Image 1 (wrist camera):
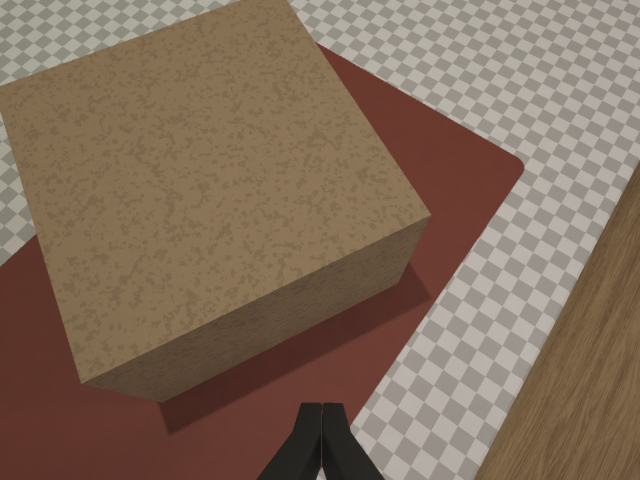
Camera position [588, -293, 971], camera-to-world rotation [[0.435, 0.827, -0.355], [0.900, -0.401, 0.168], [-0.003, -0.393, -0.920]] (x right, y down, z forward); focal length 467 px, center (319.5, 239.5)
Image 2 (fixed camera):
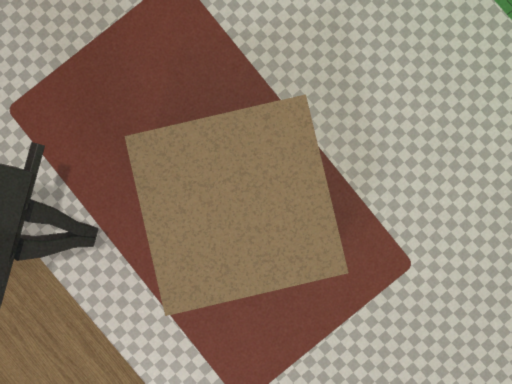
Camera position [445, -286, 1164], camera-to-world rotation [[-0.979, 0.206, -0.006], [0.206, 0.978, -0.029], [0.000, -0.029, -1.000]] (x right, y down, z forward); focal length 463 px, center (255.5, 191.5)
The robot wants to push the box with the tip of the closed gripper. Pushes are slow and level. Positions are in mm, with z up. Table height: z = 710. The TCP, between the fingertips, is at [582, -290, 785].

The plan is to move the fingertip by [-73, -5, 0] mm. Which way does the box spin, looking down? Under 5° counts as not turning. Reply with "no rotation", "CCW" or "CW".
no rotation
